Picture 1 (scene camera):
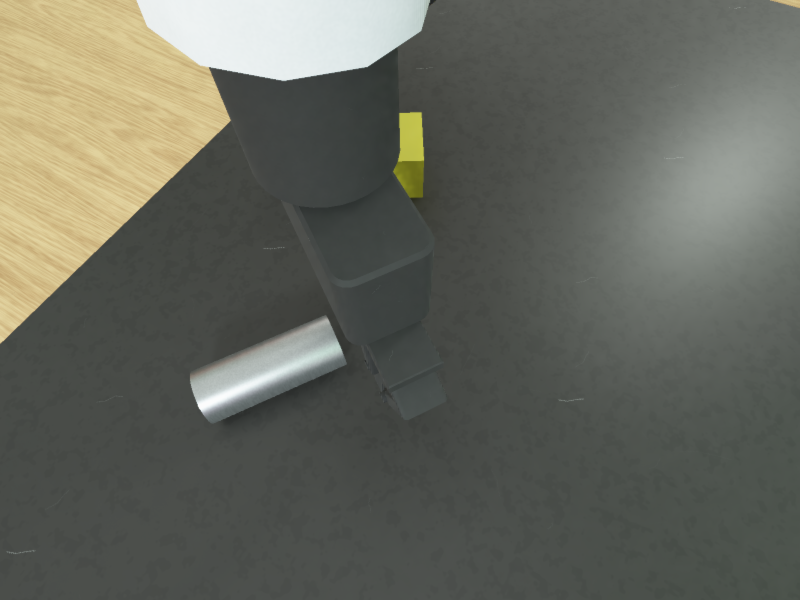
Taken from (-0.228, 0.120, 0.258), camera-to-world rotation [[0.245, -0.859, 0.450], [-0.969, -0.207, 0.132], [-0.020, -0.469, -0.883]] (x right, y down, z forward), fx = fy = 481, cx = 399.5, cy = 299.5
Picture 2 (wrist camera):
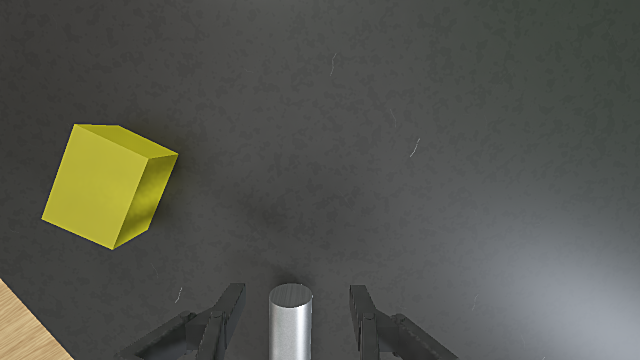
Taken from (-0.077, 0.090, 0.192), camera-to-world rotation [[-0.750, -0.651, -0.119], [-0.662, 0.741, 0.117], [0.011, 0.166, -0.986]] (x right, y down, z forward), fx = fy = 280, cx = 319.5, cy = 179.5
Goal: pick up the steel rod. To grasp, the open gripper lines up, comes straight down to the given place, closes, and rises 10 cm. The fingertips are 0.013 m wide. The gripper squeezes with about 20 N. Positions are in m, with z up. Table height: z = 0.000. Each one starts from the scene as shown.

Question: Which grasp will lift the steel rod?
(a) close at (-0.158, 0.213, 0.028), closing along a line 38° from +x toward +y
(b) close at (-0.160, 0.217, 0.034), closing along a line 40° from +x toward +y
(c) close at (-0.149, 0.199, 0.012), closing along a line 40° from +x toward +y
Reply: (c)

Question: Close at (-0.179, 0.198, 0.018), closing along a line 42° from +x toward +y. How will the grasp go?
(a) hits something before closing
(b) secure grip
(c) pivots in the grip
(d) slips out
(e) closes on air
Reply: a

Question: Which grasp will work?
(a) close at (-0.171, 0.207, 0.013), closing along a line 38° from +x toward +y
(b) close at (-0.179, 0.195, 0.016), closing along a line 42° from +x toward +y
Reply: (a)

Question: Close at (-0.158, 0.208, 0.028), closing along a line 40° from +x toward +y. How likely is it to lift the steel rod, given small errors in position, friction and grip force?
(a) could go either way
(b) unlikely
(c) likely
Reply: b

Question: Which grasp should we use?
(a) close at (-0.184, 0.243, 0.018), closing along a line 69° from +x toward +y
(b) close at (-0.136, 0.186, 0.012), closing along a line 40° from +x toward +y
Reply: (b)
